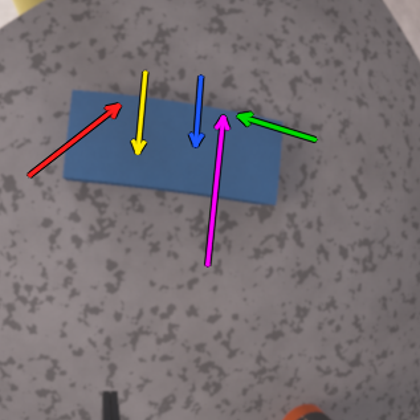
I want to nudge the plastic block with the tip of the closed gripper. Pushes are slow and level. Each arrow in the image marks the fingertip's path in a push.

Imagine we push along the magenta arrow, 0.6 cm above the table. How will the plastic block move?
It slides, and turns counterclockwise by about 40° (seen from above).
